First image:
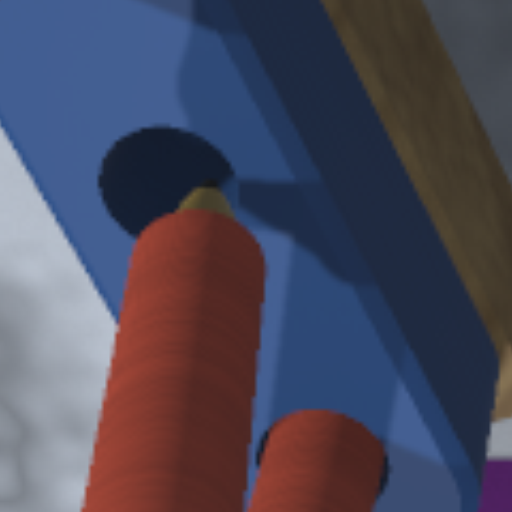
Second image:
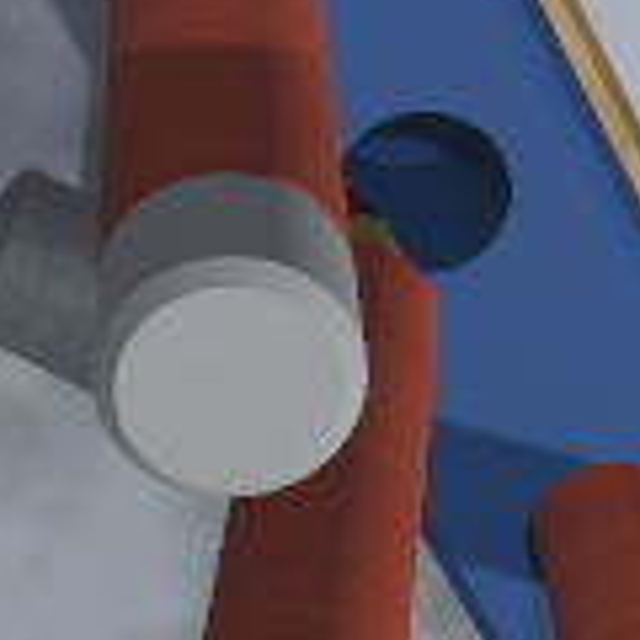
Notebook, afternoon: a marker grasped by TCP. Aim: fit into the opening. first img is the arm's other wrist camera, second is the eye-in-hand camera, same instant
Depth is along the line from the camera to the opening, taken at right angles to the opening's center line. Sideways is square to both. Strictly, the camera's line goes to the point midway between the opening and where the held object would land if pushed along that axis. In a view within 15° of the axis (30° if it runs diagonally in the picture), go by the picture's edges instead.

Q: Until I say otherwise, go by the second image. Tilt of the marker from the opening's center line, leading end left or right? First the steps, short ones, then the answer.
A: Leading end at (368, 211)
50 mm back along its center line: (314, 589)
If it were straight, that would be at (419, 557)
The difference has a component of 109.5 px left
At about 16.32 px/mm, that's 109.5 / 16.32 = 6.7 mm
Its tail end leans asin(6.7 / 50) = 8° that way, so its leading end points right
So: Right
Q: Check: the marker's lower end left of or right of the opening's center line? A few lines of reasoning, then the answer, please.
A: Leading end at (368, 211), opening at (422, 194)
Gap along the axis ≈ 0.2 mm
Pushed straight in, it lands at (368, 209)
Its miss has a component of 55.6 px left
Scale that way ≈ 13.0 px/mm
Offset = 55.6 / 13.0 = 4.3 mm
So: Left
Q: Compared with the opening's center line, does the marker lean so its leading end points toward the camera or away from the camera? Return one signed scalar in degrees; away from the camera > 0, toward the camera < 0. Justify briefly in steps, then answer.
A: Leading end at (368, 211)
50 mm back along its center line: (314, 589)
If it were straight, that would be at (419, 557)
The difference has a component of 17.9 px away from the camera
At about 13.8 px/mm, that's 17.9 / 13.8 = 1.3 mm
Its tail end leans asin(1.3 / 50) = 1° that way, so its leading end points toward the camera
So: -1
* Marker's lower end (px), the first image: (210, 183)
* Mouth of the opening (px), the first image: (168, 189)
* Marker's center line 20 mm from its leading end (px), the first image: (195, 290)
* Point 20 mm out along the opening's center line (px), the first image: (121, 302)
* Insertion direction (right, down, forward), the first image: [0.13, -0.50, 0.86]
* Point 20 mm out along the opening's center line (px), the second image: (444, 313)
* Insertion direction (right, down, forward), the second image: [-0.13, -0.42, 0.90]
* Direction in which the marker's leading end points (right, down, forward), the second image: [0.00, -0.46, 0.89]
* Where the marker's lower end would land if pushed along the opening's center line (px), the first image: (210, 182)
